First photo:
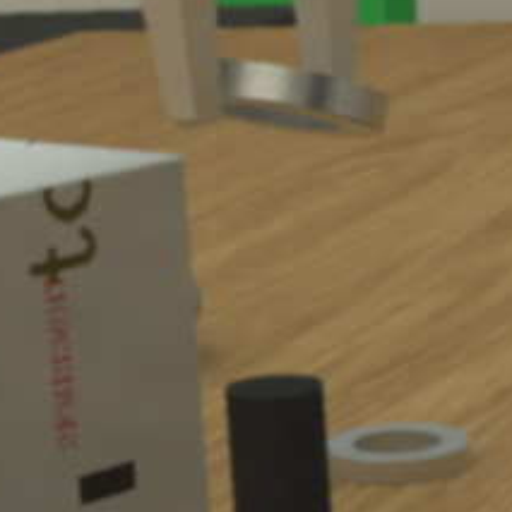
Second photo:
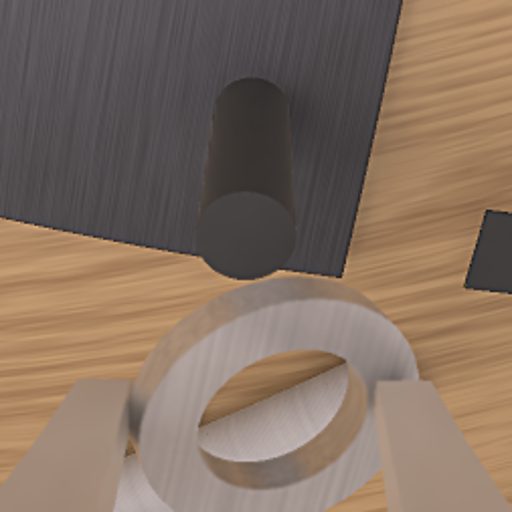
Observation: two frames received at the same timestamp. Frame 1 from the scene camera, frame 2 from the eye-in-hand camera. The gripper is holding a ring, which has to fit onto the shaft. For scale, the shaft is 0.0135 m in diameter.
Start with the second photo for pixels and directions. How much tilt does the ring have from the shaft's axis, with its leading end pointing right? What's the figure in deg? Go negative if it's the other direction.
-20
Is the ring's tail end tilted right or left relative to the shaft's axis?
right
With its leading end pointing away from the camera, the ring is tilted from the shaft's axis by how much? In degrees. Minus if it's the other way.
-2
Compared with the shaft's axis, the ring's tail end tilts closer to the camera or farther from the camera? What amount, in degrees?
farther, 2 degrees
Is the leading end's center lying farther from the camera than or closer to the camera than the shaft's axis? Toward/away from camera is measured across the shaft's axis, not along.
farther
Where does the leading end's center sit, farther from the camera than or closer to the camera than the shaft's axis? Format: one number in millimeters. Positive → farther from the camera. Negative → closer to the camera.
+1.2
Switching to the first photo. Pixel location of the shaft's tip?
(273, 385)
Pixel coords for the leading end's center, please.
(276, 117)
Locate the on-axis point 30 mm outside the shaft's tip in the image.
(258, 170)
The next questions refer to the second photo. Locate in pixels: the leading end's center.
(267, 395)
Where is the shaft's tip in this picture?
(245, 236)
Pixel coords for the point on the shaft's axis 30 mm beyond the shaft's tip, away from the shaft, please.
(239, 351)
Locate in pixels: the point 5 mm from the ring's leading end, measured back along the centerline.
(284, 422)
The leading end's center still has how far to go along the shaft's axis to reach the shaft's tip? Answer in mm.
36.9 mm
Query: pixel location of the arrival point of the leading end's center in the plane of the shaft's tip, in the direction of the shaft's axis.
(268, 245)
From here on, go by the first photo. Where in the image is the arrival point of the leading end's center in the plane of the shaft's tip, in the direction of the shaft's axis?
(294, 381)
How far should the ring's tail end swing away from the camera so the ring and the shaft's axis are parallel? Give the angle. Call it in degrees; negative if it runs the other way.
-15
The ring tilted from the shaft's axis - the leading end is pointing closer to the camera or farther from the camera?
closer
